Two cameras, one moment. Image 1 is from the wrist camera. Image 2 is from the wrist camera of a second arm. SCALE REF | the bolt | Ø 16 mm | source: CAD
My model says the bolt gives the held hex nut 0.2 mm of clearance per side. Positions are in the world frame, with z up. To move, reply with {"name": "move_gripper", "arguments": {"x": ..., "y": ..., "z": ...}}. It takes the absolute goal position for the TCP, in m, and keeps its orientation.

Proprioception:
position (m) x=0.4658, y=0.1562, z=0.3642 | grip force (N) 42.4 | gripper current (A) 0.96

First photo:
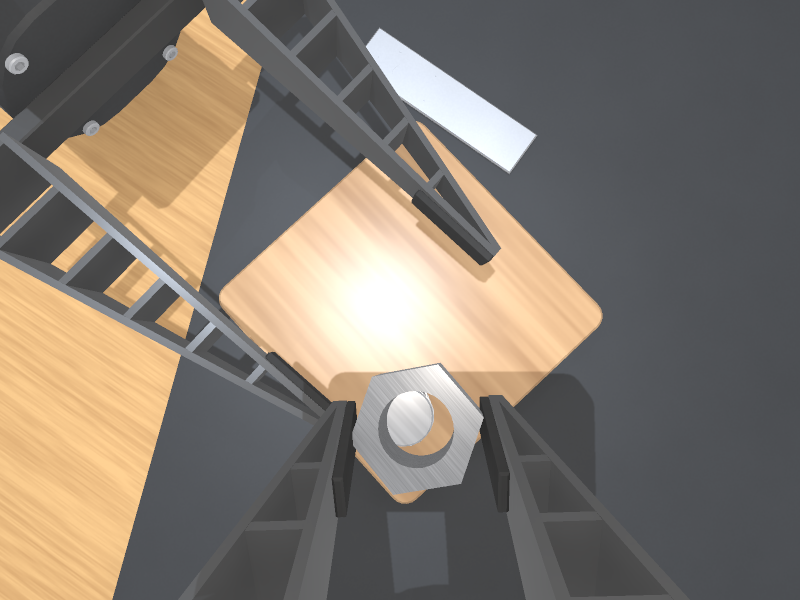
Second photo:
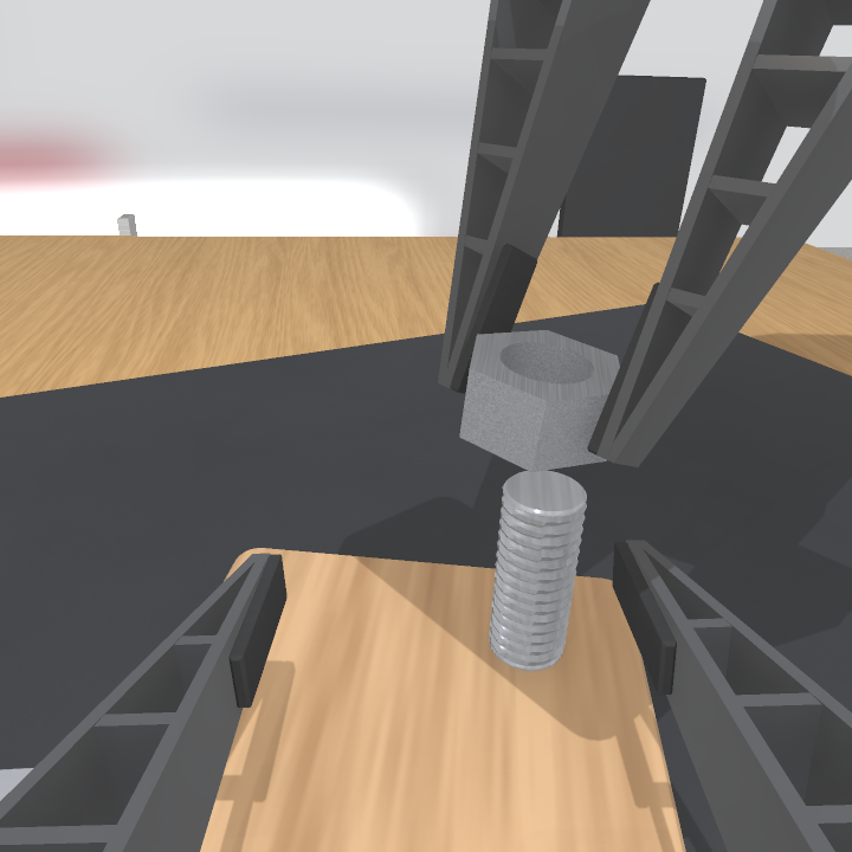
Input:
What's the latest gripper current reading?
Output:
0.96 A

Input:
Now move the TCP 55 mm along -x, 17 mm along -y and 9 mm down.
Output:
{"name": "move_gripper", "arguments": {"x": 0.4108, "y": 0.1392, "z": 0.3552}}
